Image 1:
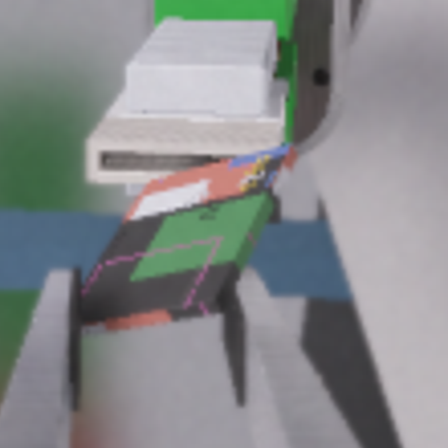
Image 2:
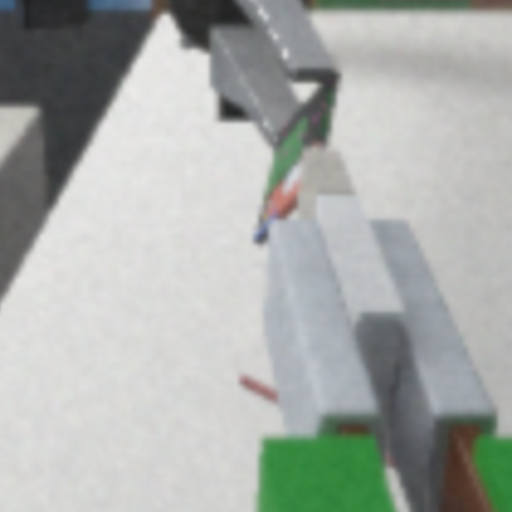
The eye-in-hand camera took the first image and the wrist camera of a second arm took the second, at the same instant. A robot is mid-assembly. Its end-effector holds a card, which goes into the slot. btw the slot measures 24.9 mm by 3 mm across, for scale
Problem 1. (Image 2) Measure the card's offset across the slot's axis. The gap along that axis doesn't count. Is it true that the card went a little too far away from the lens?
Yes
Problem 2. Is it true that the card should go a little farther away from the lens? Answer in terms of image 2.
No
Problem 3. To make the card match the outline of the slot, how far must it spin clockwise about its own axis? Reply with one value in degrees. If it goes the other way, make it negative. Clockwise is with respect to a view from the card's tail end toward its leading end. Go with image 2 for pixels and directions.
25
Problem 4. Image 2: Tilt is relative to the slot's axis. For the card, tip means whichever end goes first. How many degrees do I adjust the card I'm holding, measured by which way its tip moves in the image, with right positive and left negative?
21°
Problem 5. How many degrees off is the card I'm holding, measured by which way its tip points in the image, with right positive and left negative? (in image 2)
-21°
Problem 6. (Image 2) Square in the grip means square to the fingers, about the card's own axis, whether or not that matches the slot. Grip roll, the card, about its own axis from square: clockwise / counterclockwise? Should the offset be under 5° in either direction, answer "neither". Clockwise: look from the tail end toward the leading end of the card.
counterclockwise
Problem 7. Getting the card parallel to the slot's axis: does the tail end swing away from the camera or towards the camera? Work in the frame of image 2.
away
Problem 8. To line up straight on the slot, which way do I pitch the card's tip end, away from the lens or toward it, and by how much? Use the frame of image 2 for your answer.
Toward the lens, 8°
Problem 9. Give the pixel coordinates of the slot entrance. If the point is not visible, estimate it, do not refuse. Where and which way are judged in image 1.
(180, 164)
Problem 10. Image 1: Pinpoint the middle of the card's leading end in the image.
(220, 167)
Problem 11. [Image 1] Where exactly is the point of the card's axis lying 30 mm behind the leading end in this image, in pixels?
(140, 310)
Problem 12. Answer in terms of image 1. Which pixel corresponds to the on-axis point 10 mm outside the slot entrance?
(171, 186)
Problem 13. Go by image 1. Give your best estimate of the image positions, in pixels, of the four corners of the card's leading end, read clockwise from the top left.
(149, 179), (291, 142), (298, 154), (156, 191)
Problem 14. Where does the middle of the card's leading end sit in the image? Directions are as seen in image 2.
(285, 213)
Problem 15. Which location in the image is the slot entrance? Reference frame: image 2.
(314, 215)
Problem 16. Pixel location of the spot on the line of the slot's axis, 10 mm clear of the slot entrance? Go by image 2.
(304, 184)
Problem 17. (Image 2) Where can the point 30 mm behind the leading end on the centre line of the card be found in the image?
(307, 109)
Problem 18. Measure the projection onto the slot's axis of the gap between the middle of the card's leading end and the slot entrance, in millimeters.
10.4 mm
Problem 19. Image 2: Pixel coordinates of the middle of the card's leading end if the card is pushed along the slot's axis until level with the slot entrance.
(295, 247)
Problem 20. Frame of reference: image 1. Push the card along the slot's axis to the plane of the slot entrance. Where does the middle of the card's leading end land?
(227, 146)
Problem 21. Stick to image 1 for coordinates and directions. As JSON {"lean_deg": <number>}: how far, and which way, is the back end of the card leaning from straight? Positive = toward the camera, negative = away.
{"lean_deg": -22}
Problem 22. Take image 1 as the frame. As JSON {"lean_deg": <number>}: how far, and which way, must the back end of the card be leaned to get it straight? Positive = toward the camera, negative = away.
{"lean_deg": 22}
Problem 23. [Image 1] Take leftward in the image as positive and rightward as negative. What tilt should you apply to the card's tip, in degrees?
7°
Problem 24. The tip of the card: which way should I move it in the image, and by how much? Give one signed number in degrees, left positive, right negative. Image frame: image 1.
7°
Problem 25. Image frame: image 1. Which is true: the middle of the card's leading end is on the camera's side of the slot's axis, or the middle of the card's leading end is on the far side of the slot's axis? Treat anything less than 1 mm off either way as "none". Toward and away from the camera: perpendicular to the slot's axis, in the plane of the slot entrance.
camera's side
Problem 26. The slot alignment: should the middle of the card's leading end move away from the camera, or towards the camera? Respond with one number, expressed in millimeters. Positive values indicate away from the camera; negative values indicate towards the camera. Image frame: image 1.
5.2
